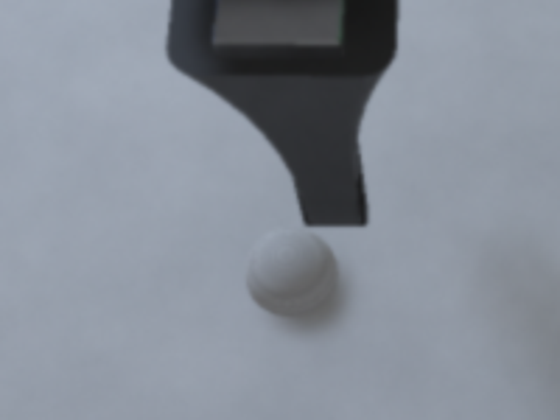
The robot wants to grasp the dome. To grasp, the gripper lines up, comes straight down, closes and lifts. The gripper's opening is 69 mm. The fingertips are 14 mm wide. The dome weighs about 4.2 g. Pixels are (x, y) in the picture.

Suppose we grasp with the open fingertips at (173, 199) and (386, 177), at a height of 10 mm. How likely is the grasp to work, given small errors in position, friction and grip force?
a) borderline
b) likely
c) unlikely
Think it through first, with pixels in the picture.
Way in: clear.
Between the pads: nothing. They close 8 mm to the side of it.
Answer: c
